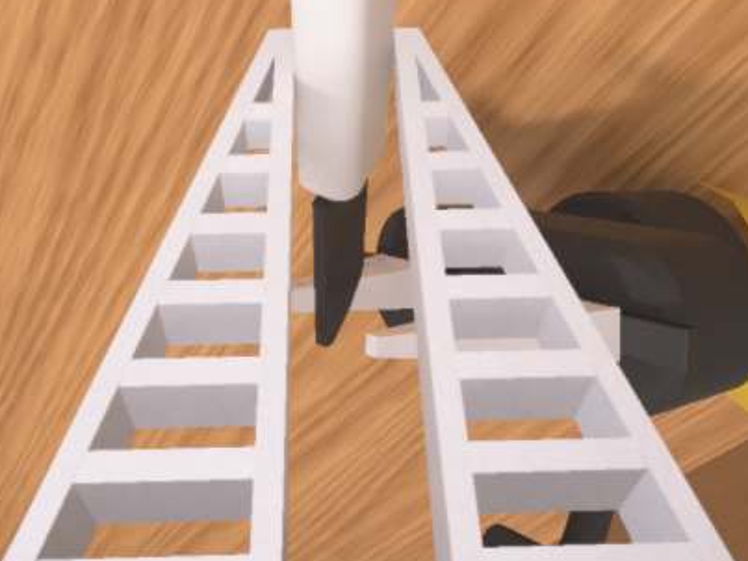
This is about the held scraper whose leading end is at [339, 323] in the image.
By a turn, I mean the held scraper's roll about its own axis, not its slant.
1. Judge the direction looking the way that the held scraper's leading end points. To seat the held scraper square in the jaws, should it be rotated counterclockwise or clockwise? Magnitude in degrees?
26° counterclockwise

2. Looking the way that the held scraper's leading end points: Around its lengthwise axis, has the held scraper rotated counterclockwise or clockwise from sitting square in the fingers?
clockwise

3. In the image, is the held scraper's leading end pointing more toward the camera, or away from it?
away

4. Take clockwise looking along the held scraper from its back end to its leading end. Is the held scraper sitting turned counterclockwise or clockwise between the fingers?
clockwise
